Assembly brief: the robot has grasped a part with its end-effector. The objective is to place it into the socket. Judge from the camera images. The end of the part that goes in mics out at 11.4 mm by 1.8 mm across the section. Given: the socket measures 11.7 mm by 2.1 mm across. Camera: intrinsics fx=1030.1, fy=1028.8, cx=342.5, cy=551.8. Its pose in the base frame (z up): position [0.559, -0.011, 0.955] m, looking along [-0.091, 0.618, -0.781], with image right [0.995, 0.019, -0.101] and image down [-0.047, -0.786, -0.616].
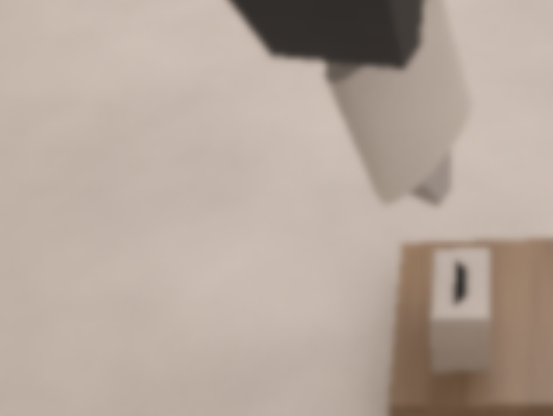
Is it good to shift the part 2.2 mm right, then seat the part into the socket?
Not yet. Swing the part's upper end 14.7 deg right and 7.9 deg away from the camera, pivoting on its tip. Turn it 31.1 deg counterclockwise, as seen from its upper end. Then make that move, and guide it straight in.

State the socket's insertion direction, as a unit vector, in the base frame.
[0.00, 0.00, -1.00]

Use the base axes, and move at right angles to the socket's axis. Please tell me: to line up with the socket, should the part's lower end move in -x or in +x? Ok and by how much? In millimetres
+x, 2.2 mm

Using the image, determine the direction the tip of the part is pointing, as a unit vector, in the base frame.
[0.26, 0.12, -0.96]

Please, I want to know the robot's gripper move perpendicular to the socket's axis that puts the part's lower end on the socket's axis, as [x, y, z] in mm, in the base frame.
[2.2, -0.2, 0.0]

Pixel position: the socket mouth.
[460, 282]

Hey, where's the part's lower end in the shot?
[444, 196]

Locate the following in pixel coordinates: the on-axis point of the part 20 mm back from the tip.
[403, 84]

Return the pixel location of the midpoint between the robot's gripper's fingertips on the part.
[381, 10]

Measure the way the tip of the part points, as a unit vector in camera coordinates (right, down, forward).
[0.36, 0.48, 0.80]

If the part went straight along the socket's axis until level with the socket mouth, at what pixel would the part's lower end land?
[446, 282]
